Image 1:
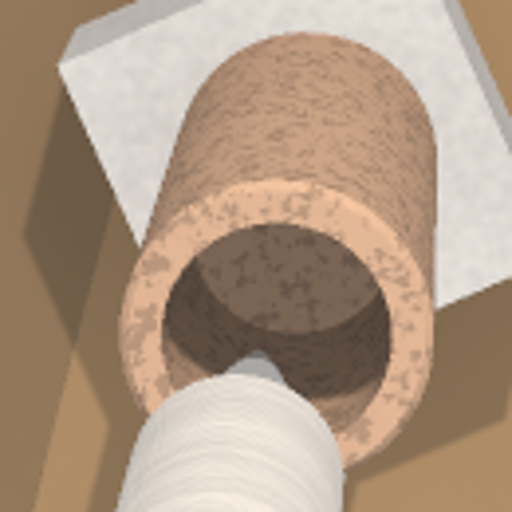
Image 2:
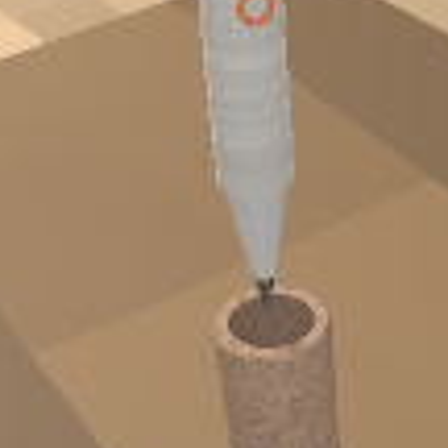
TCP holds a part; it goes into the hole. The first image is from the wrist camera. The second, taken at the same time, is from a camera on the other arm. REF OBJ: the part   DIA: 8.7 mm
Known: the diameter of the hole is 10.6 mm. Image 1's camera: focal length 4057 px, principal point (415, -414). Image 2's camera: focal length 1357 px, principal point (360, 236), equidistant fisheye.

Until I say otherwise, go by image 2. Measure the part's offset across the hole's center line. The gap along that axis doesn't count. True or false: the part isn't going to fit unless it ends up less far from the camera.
False
